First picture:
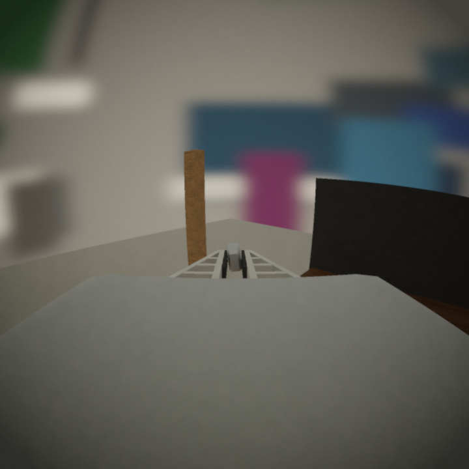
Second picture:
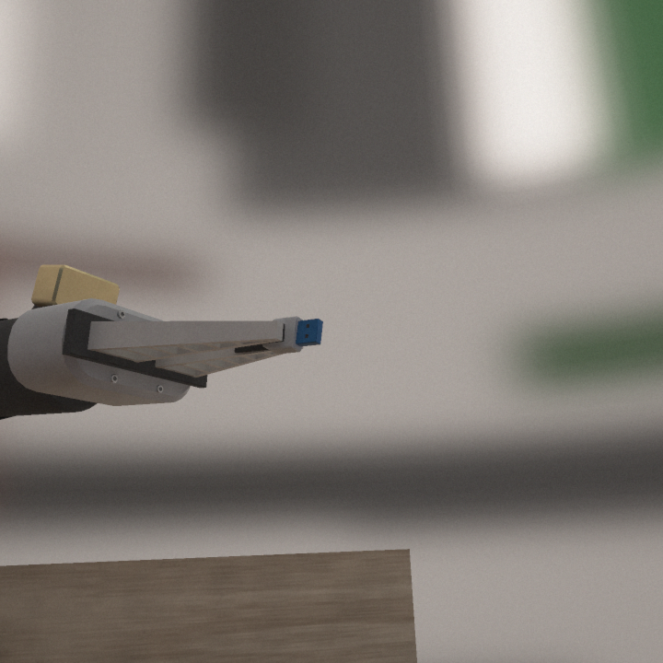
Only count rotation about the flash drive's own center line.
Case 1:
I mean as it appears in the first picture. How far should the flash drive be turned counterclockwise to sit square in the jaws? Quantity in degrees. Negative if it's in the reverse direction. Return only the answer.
-7

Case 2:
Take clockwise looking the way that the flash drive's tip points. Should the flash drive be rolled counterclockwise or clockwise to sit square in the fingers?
clockwise
